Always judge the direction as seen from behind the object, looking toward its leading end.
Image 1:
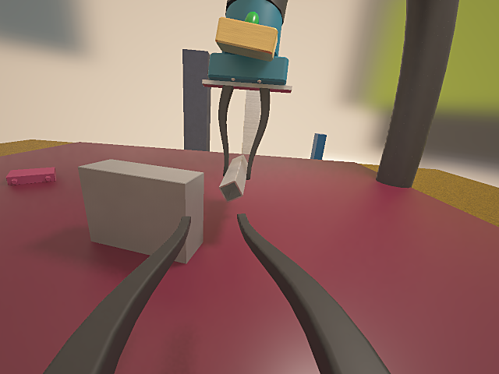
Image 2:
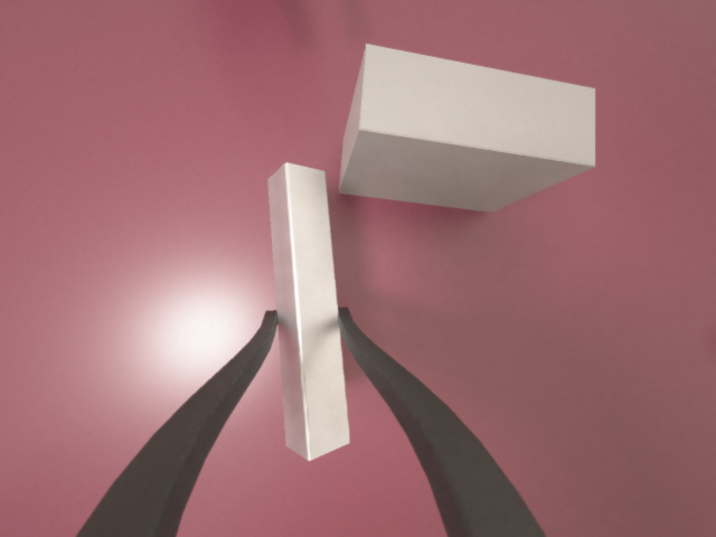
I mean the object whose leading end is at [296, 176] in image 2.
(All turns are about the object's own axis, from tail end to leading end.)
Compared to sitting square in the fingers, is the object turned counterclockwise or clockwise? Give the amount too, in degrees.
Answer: Clockwise, 30 degrees
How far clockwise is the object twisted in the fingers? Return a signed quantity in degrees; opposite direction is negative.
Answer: 30
